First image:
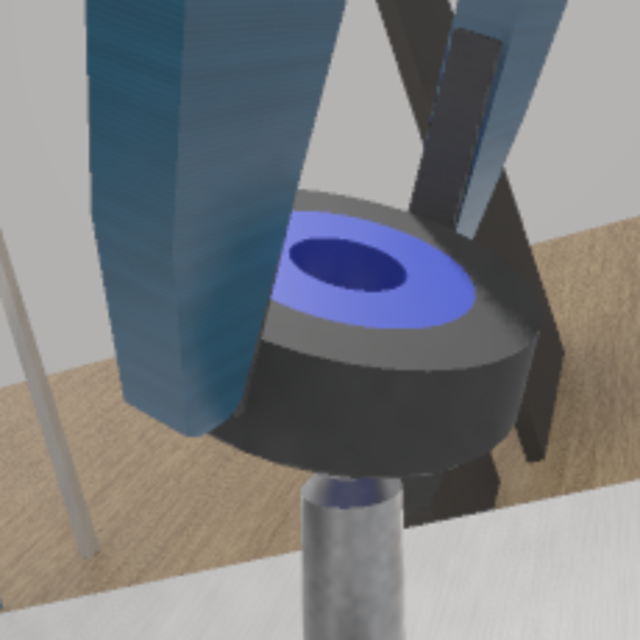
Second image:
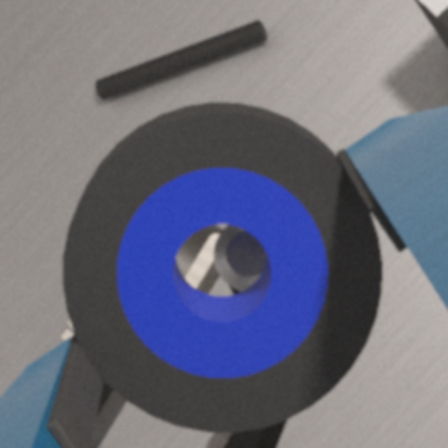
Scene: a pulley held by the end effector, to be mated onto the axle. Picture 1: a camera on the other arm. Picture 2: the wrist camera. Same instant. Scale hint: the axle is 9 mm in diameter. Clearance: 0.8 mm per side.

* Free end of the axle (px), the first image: [351, 467]
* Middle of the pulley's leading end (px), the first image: [326, 359]
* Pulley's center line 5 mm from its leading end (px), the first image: [338, 306]
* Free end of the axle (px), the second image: [248, 253]
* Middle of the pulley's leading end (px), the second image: [221, 250]
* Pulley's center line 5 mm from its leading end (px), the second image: [221, 262]
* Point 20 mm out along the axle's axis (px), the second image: [235, 241]
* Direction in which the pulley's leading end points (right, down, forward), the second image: [0.02, -0.01, 1.00]
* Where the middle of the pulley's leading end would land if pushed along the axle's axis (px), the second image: [228, 256]
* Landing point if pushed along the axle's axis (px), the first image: [327, 475]
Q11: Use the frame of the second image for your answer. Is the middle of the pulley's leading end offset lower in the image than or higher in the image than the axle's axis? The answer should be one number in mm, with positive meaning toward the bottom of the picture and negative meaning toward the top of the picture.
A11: 0
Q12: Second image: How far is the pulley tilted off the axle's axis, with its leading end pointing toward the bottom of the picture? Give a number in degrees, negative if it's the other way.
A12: -18.6
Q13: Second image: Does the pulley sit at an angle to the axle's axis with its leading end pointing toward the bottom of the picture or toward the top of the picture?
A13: Up
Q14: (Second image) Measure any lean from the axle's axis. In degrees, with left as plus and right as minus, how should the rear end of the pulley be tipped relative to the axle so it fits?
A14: +5.4°
